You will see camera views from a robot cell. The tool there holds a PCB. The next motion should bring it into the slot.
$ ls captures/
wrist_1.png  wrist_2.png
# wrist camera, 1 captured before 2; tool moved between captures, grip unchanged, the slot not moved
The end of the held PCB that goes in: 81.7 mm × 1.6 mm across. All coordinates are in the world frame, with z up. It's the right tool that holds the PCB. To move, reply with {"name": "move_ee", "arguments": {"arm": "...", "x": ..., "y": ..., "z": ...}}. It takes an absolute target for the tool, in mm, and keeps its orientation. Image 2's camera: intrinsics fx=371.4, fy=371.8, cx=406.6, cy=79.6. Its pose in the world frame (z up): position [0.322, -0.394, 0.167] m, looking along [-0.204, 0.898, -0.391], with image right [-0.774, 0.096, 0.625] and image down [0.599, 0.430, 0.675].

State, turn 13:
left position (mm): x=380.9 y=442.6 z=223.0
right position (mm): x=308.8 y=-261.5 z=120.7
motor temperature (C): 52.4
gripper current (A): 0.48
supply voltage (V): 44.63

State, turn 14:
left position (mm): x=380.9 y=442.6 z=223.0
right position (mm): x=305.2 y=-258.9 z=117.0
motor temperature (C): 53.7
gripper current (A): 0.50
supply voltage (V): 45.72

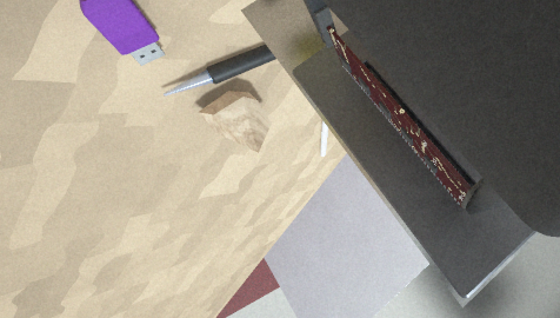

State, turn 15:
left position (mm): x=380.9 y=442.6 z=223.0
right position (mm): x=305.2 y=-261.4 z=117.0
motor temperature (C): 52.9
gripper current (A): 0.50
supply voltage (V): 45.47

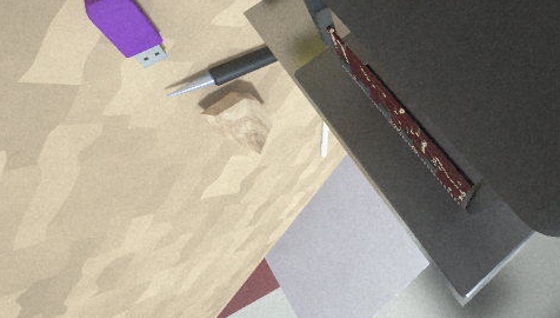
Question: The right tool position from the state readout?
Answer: x=305.2 y=-261.4 z=117.0
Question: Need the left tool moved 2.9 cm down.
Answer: {"name": "move_ee", "arguments": {"arm": "left", "x": 380.9, "y": 442.6, "z": 194.0}}
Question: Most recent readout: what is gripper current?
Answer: 0.50 A
